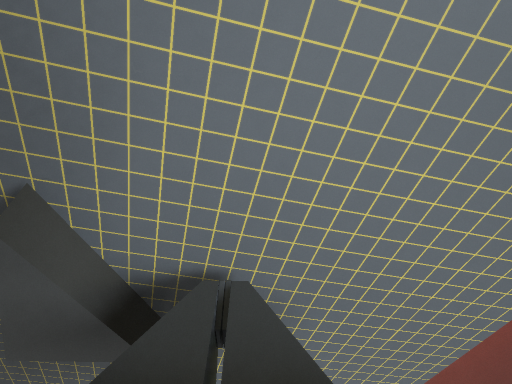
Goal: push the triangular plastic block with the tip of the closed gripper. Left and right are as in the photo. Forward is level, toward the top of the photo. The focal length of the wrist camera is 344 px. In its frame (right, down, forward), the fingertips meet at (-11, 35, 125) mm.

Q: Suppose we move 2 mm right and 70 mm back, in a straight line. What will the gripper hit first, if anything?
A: Nothing

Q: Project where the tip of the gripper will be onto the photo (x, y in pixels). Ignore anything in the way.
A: (238, 371)

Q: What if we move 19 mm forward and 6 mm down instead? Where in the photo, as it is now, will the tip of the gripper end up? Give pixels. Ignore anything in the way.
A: (224, 242)

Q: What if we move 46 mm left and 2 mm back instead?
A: (101, 292)
